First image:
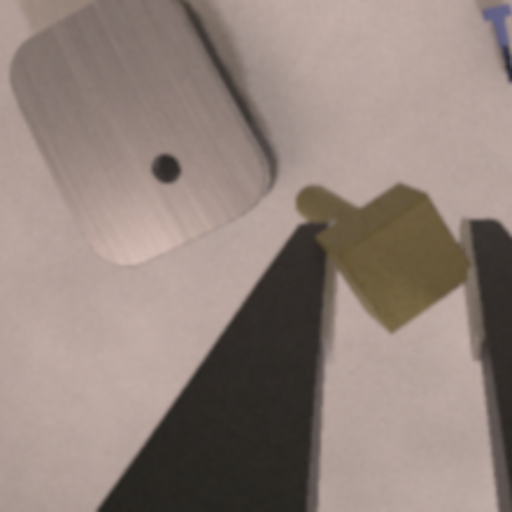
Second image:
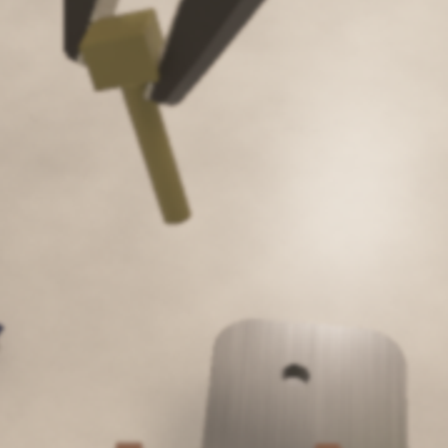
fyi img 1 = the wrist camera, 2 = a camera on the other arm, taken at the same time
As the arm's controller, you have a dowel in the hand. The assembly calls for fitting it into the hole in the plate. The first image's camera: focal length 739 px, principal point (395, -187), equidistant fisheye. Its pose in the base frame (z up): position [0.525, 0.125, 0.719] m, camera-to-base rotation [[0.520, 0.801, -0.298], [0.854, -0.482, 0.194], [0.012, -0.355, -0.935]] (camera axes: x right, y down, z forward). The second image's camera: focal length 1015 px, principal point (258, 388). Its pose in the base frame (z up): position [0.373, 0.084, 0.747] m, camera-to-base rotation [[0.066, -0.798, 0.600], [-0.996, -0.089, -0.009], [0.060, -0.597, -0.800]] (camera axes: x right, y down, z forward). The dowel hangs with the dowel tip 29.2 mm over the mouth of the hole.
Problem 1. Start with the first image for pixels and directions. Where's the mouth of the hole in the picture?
(166, 168)
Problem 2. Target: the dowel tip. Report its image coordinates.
(313, 202)
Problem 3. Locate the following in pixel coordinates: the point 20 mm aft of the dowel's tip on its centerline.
(349, 226)
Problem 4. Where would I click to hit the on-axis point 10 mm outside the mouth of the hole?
(152, 173)
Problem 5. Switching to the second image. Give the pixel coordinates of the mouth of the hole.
(295, 375)
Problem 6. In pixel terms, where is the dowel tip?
(177, 217)
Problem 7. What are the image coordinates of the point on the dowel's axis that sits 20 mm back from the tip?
(152, 136)
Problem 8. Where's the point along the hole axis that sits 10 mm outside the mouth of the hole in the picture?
(299, 348)
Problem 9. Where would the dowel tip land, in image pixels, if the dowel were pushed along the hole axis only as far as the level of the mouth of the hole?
(178, 304)
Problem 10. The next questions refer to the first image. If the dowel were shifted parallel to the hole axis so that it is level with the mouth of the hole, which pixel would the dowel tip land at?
(327, 181)
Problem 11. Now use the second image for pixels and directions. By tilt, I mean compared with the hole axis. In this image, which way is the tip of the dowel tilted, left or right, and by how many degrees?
Right, 16.2 degrees
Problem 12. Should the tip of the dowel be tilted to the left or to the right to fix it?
The tip should be tilted to the left.
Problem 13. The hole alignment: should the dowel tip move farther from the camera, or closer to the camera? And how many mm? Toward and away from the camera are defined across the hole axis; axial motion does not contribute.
19 mm closer
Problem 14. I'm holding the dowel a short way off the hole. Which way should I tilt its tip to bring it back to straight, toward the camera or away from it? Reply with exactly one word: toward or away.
away
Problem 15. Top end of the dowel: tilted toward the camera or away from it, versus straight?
Away
